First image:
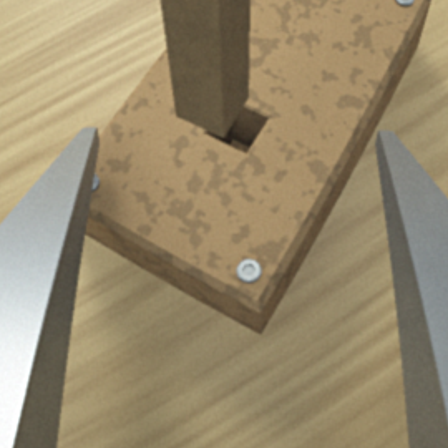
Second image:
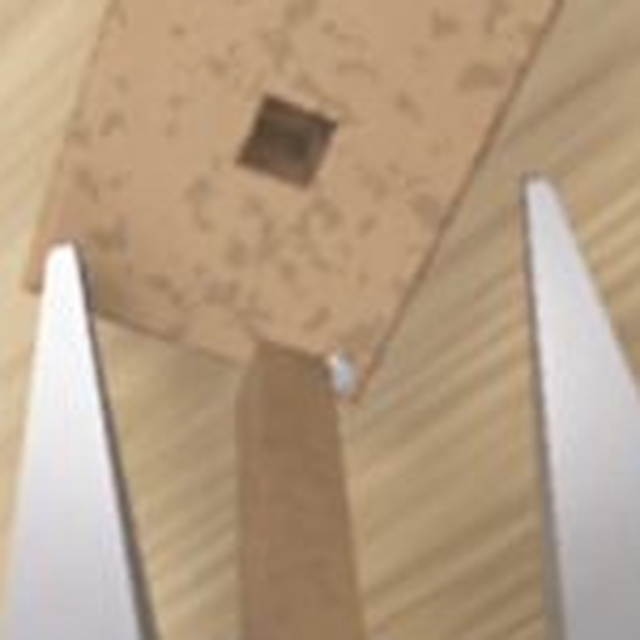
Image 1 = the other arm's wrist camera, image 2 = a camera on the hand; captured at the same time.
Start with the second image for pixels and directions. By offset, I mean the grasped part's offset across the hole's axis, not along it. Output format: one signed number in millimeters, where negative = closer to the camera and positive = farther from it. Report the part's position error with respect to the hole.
14.5
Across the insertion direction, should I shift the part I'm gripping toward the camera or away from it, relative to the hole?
I should shift it toward the camera.
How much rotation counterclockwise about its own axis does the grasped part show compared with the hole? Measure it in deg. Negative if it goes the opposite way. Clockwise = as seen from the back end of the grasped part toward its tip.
+2.4
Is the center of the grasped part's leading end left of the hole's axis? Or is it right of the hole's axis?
Left
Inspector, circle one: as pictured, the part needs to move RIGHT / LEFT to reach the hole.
Right
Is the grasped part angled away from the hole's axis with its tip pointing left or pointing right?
Left
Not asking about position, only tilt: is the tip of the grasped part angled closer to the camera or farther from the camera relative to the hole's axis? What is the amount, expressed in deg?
Farther, 3.3°
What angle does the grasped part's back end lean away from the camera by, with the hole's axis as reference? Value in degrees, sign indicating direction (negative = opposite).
-3.3
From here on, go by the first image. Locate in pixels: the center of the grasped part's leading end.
(212, 107)
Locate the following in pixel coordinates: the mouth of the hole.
(237, 124)
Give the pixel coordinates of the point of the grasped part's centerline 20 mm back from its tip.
(207, 20)
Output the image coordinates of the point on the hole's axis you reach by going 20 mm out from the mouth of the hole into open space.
(233, 68)
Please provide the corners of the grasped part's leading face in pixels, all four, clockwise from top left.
(202, 78), (248, 97), (223, 137), (175, 116)
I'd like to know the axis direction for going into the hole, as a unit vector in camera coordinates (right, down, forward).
[0.06, 0.52, 0.85]
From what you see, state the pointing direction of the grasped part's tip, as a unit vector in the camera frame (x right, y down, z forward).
[0.02, 0.56, 0.83]
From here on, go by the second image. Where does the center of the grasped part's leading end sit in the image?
(282, 380)
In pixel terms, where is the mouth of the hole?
(288, 145)
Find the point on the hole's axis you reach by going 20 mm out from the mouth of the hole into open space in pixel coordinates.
(289, 220)
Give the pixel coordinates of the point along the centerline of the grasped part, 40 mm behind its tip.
(296, 591)
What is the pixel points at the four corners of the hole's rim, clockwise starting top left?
(266, 94), (340, 124), (309, 194), (236, 166)
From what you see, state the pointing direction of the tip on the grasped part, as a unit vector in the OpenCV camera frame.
[-0.03, -0.60, 0.80]
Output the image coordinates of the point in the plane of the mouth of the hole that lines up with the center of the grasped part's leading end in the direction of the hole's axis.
(281, 255)
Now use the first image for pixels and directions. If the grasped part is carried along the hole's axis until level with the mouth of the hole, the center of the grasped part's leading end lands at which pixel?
(223, 188)
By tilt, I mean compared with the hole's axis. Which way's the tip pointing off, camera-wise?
Toward the camera.
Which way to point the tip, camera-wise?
Away from the camera.
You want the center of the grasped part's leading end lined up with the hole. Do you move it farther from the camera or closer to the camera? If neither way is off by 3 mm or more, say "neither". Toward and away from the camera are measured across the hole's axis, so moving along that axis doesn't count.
Farther
